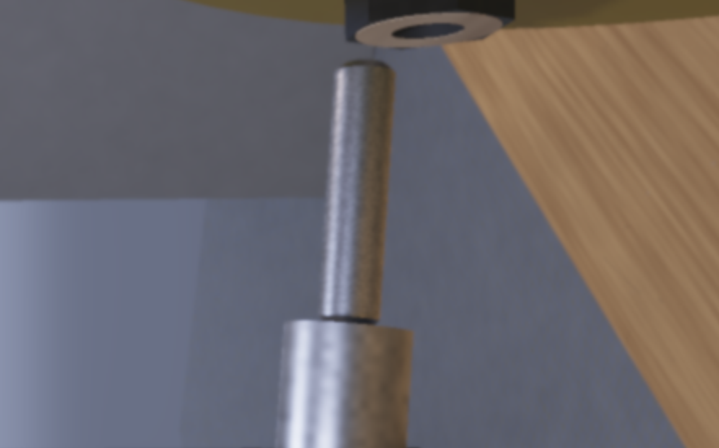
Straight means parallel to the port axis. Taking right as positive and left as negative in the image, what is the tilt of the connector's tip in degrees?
5°
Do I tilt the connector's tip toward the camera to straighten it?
Yes.
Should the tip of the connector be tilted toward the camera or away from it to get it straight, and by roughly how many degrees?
Toward the camera, 3°
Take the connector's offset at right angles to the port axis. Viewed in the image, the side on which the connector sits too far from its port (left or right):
Left
